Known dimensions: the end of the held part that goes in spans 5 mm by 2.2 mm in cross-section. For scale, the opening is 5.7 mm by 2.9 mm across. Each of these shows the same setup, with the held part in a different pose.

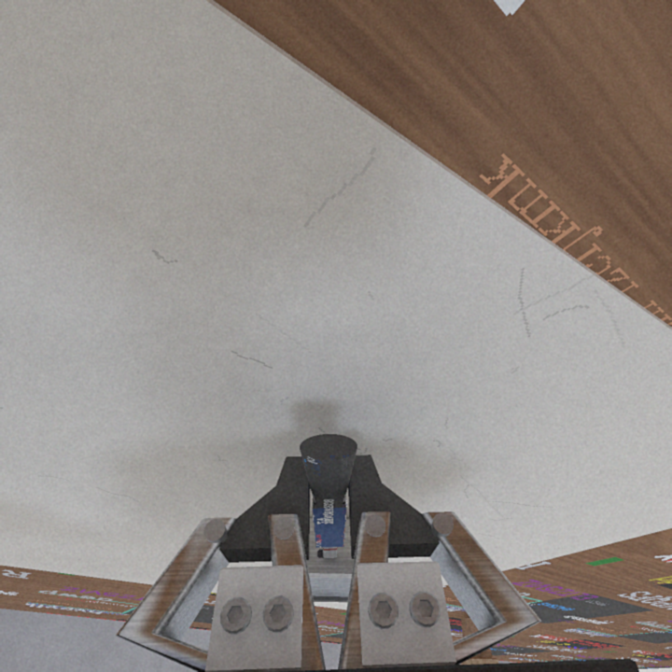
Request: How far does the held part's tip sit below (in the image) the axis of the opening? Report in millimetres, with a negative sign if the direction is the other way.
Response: 0.8
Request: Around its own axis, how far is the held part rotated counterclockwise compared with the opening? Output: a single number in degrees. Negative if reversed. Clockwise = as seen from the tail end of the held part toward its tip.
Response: 2
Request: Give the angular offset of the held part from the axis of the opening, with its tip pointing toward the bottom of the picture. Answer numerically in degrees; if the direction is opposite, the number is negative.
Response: 0
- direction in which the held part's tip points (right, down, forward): [-0.01, 0.67, 0.74]

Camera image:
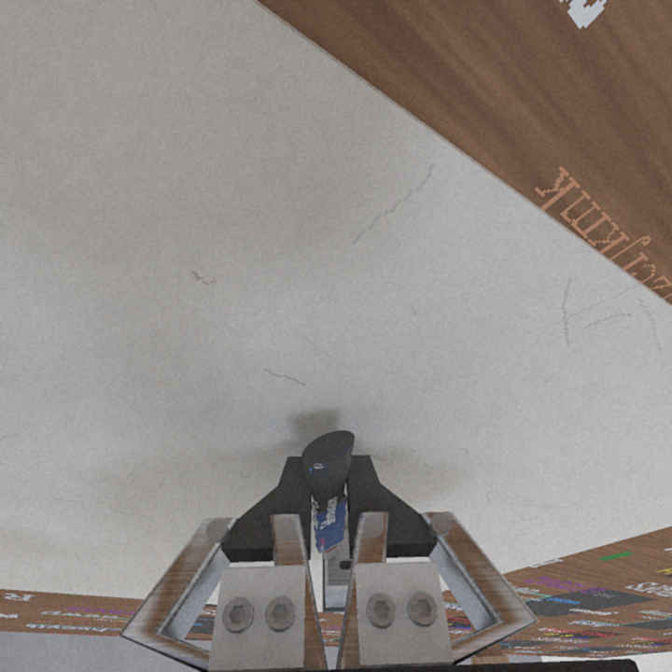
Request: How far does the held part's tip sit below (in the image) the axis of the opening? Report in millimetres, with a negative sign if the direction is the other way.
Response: -2.8
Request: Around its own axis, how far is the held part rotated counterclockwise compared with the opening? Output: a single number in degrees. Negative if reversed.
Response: 26
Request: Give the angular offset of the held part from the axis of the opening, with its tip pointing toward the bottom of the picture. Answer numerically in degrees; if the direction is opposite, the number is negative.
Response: 0
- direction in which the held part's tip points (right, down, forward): [-0.01, 0.67, 0.74]

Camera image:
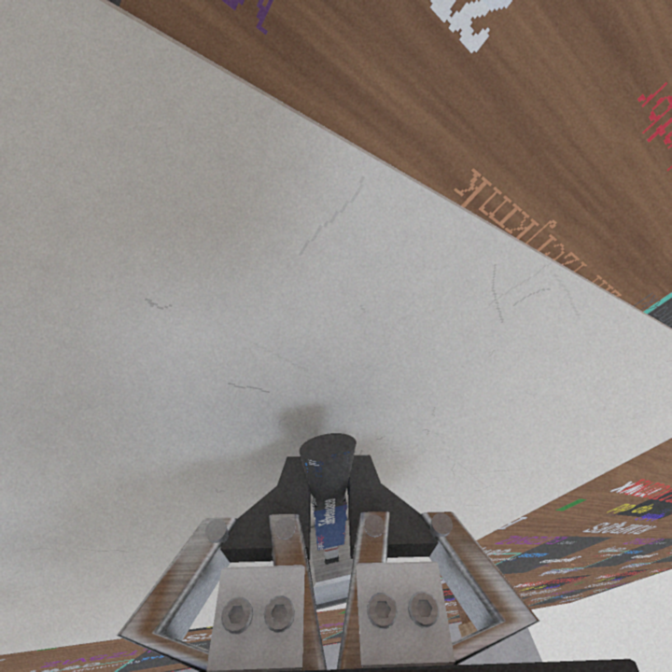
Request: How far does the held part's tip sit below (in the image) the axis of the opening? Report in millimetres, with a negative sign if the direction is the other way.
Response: 0.1
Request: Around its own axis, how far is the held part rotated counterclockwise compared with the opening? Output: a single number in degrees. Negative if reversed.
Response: 0
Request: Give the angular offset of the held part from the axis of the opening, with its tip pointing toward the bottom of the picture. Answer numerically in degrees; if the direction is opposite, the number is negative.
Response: 0
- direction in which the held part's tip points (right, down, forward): [0.00, 0.67, 0.74]

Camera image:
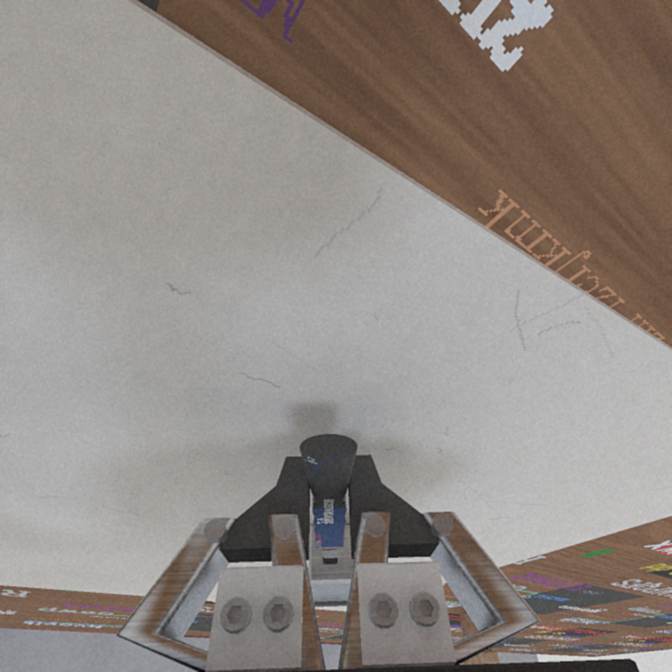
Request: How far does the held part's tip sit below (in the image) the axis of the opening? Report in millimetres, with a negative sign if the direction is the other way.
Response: 0.0
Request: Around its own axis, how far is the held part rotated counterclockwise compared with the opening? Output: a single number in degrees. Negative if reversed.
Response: 0
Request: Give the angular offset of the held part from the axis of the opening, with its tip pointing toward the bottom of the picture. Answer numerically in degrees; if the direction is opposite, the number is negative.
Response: 0
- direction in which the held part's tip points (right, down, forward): [-0.01, 0.67, 0.74]

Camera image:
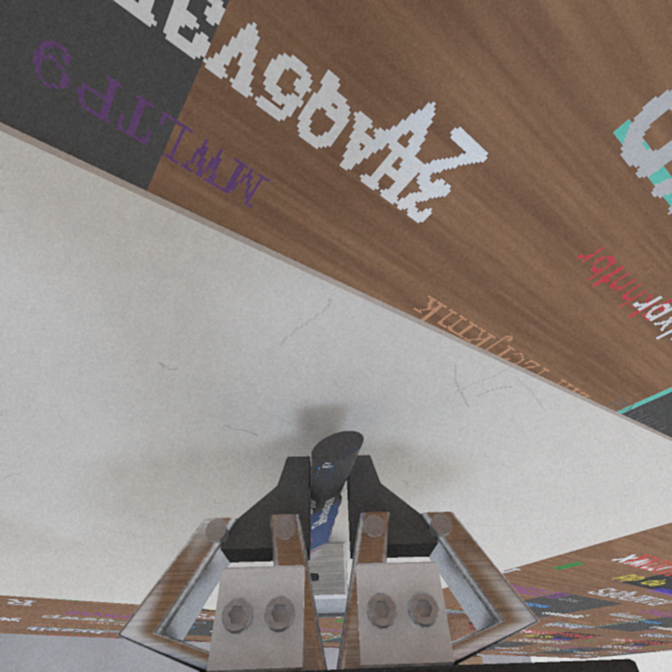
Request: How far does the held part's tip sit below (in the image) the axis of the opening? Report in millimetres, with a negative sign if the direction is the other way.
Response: -1.0
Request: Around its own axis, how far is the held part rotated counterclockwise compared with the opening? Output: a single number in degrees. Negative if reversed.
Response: 26
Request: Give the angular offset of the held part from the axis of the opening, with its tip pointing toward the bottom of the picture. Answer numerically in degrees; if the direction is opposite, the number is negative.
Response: 0
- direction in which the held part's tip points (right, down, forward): [-0.11, 0.67, 0.73]
